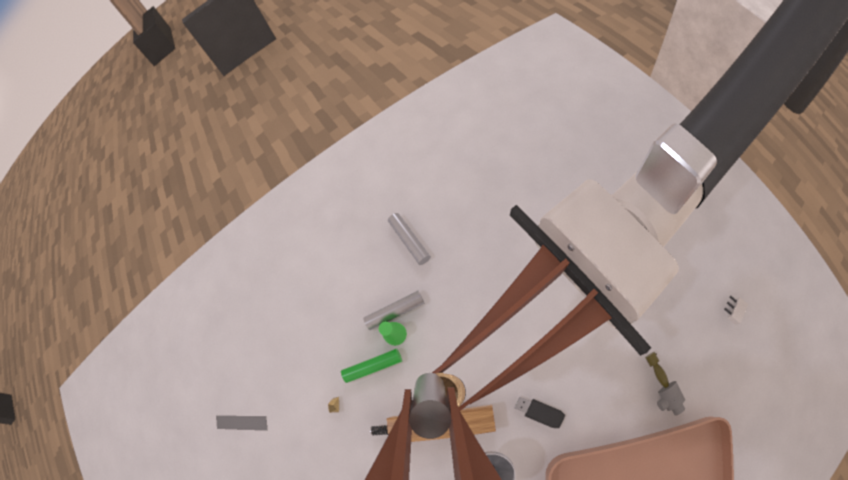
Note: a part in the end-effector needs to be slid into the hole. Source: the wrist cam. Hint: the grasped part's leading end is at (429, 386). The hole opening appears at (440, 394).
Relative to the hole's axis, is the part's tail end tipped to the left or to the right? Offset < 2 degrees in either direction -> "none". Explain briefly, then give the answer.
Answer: Leading end at (429, 386)
50 mm back along its center line: (430, 411)
If it were straight, that would be at (407, 388)
The difference has a component of 21.6 px to the right
At about 2.57 px/mm, that's 21.6 / 2.57 = 8.4 mm
Its tail end leans asin(8.4 / 50) = 10° that way, so its leading end points to the left
Answer: Right
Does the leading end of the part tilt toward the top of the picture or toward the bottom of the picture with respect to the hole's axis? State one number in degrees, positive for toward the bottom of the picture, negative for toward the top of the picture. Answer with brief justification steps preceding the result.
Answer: Leading end at (429, 386)
50 mm back along its center line: (430, 411)
If it were straight, that would be at (407, 388)
The difference has a component of 23.7 px toward the bottom of the picture
At about 2.54 px/mm, that's 23.7 / 2.54 = 9.3 mm
Its tail end leans asin(9.3 / 50) = 11° that way, so its leading end points toward the top of the picture
Answer: -11
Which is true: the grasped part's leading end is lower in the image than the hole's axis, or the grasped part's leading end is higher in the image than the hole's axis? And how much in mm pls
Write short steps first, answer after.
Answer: Leading end at (429, 386), hole at (440, 394)
Gap along the axis ≈ 3.1 mm
Pushed straight in, it lands at (430, 386)
Its miss has a component of 7.4 px toward the top of the picture
Scale that way ≈ 1.89 px/mm
Offset = 7.4 / 1.89 = 3.9 mm
Answer: Higher, 3.9 mm
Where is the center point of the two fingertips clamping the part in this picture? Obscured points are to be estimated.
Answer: (429, 399)
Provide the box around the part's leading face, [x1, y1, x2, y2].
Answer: [414, 372, 443, 400]
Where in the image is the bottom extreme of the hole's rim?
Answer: (440, 411)
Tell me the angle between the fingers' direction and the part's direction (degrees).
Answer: 14 degrees
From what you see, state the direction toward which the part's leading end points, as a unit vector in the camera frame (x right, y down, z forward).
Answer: [0.01, 0.19, 0.98]
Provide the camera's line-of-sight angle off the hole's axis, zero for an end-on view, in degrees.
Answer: 8 degrees
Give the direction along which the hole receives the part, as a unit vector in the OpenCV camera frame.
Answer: [0.18, 0.36, 0.92]
